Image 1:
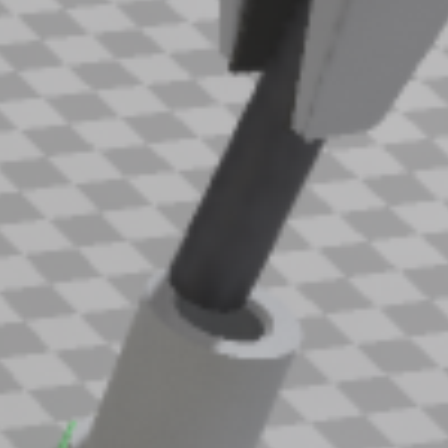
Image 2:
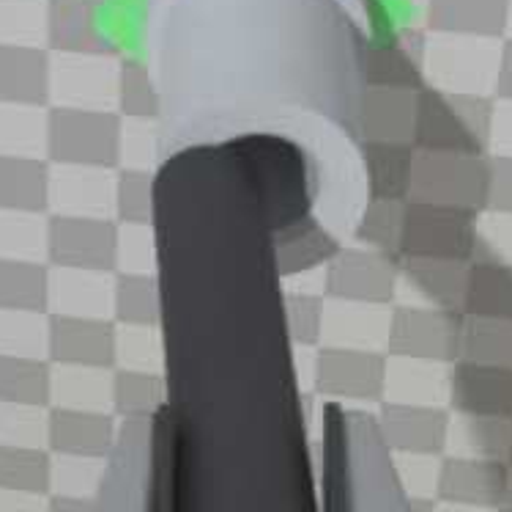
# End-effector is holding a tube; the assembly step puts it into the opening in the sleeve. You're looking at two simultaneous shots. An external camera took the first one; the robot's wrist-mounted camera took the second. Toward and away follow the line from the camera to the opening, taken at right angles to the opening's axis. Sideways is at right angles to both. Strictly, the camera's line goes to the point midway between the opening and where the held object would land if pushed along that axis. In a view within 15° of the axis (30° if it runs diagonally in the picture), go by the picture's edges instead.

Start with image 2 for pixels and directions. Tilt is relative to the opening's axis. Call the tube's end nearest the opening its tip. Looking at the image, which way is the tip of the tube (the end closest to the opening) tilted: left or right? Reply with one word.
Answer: left

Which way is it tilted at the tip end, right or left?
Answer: left

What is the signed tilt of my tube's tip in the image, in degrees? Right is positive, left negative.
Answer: -5°

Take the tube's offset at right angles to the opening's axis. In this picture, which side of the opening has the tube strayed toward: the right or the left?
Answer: It has strayed toward the left.

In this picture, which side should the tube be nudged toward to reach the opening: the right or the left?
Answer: It should be nudged toward the right.
